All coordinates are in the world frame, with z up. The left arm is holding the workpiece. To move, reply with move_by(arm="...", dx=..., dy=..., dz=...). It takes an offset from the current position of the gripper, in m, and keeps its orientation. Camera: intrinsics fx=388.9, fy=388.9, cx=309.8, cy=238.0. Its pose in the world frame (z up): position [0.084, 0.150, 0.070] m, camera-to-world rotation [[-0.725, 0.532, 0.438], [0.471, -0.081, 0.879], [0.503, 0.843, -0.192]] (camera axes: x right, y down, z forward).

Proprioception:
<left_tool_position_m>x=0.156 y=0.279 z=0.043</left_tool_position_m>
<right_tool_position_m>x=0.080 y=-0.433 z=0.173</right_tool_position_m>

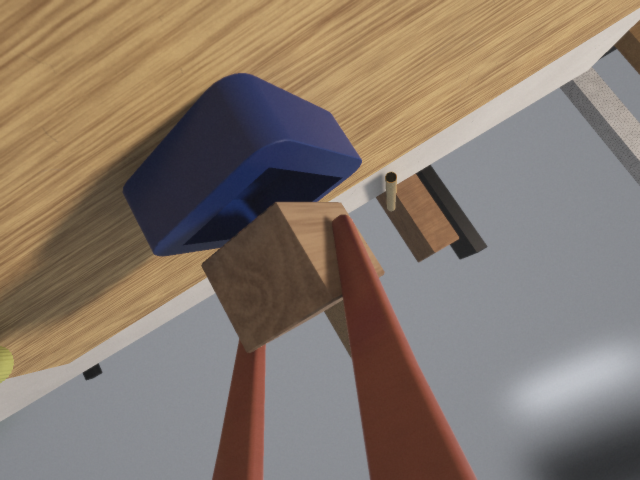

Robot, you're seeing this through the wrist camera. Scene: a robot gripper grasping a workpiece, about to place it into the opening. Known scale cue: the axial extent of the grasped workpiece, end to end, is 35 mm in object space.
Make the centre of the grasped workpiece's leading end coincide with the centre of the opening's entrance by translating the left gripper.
move_by(arm="left", dx=-0.002, dy=0.000, dz=-0.008)

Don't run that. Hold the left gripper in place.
move_by(arm="left", dx=0.000, dy=0.000, dz=0.000)
